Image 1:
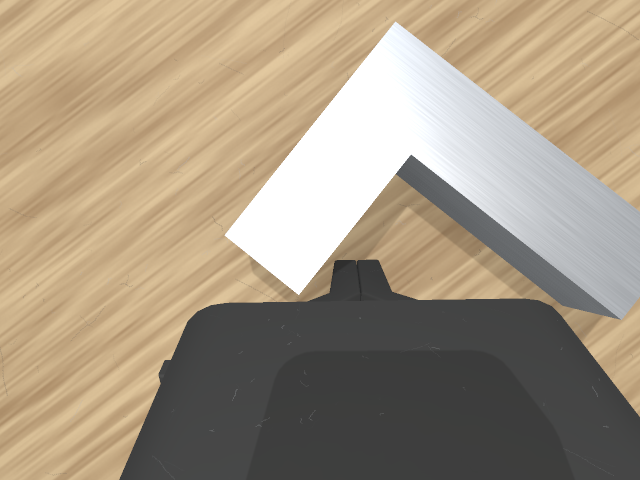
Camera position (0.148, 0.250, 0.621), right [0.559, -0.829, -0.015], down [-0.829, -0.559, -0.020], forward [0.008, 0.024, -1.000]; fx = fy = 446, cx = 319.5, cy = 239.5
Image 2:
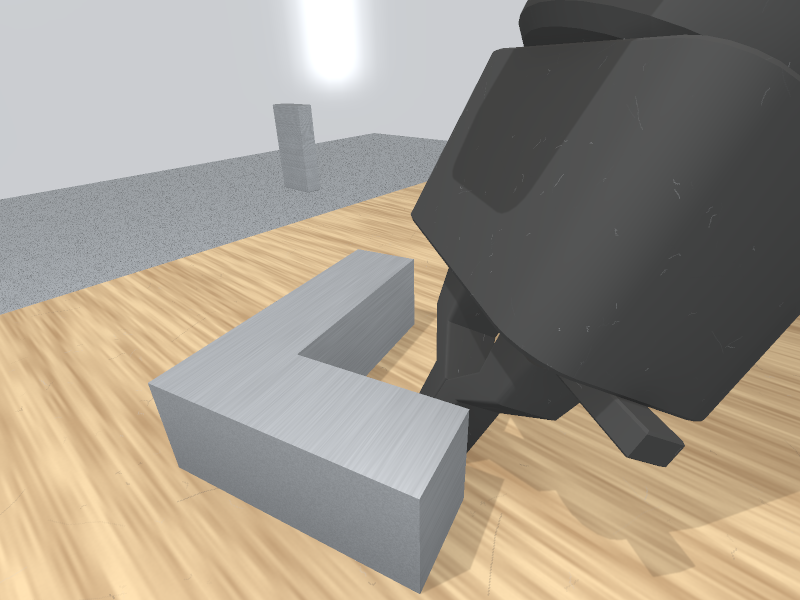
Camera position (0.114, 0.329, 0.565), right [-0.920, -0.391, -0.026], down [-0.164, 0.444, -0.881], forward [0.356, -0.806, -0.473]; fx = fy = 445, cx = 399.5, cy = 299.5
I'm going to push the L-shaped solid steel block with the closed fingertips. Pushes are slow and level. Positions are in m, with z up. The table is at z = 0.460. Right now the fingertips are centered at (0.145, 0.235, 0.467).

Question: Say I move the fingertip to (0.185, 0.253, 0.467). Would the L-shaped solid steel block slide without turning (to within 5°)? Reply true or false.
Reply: false

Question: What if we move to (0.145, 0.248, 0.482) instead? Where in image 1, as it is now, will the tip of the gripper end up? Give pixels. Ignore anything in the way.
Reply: (325, 259)
